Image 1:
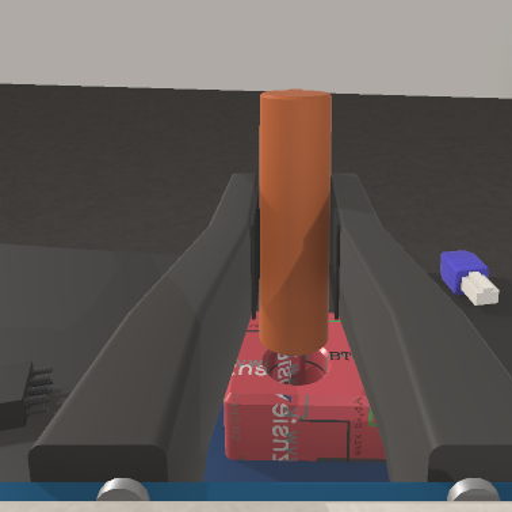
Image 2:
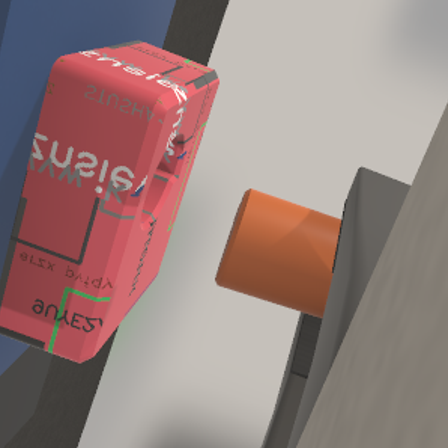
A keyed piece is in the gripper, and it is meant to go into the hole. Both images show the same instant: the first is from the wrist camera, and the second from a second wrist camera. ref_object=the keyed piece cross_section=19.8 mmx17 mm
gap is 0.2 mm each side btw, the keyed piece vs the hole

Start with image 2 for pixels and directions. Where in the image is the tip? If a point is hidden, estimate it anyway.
[230, 235]

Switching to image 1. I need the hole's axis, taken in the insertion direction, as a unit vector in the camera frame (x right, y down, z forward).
[0.00, 0.97, 0.23]

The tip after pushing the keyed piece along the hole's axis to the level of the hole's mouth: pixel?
[293, 395]

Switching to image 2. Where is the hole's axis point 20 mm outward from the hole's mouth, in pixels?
[264, 220]

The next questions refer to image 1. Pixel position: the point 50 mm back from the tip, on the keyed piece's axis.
[295, 139]

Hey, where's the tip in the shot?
[293, 339]

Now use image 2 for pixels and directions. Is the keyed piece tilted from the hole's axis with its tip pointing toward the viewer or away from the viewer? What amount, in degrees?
toward, 6°

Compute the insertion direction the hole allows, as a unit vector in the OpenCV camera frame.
[-0.93, -0.36, -0.05]

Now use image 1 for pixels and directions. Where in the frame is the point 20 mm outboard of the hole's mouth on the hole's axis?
[297, 295]

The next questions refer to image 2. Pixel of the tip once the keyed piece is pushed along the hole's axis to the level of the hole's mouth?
[139, 200]

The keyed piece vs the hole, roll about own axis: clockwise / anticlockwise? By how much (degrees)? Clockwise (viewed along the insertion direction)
anticlockwise, 1°

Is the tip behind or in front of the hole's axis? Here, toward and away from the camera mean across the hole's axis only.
in front

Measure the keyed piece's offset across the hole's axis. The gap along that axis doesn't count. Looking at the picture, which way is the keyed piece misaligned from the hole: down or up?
Down

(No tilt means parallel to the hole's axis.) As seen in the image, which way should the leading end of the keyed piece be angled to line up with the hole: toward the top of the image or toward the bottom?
top

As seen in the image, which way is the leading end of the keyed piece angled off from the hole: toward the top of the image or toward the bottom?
bottom

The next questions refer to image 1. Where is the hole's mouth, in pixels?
[296, 361]

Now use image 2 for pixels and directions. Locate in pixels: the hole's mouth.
[163, 181]
